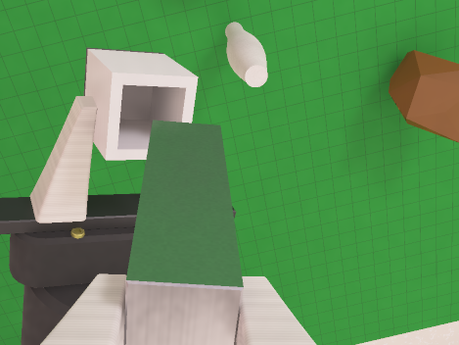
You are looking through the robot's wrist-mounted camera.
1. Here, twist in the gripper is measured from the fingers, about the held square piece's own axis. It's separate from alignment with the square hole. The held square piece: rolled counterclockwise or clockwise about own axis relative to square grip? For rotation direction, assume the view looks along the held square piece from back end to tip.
Clockwise

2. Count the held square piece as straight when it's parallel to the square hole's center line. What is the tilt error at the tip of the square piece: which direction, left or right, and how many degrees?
Right, 21°

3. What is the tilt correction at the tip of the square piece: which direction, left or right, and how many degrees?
Left, 21°

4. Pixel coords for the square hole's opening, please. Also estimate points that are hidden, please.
(151, 118)

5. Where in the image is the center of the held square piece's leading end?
(184, 153)

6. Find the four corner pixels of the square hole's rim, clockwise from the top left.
(122, 84), (186, 87), (178, 149), (117, 149)

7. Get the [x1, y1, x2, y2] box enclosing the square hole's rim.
[117, 84, 186, 149]

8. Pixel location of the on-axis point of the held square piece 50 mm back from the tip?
(182, 244)

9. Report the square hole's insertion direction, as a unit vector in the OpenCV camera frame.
[-0.39, -0.45, 0.81]

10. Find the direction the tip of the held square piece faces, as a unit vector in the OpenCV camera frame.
[-0.03, -0.46, 0.89]

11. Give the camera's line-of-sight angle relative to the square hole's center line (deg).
26 degrees

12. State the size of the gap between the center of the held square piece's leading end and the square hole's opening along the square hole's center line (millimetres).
31.8 mm

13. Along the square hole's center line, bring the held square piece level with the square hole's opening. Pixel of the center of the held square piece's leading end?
(149, 118)

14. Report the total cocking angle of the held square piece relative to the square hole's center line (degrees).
21 degrees
